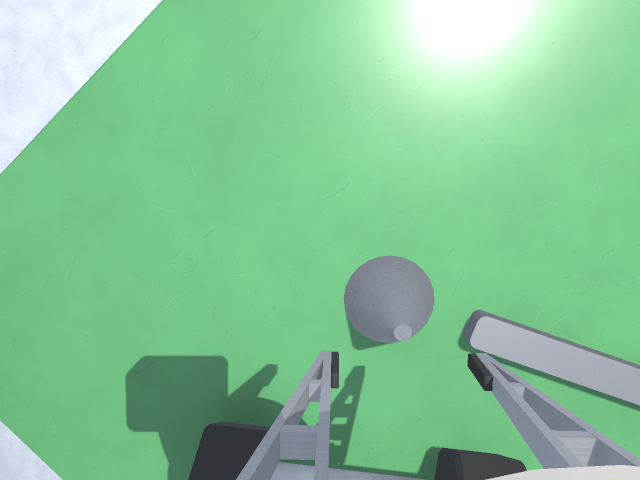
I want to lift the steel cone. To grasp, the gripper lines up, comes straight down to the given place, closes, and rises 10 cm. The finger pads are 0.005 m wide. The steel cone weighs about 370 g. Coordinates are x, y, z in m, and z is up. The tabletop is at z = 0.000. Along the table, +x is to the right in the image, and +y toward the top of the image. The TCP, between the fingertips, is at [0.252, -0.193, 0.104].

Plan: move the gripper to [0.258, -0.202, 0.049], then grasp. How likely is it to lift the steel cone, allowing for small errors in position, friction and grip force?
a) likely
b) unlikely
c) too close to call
c
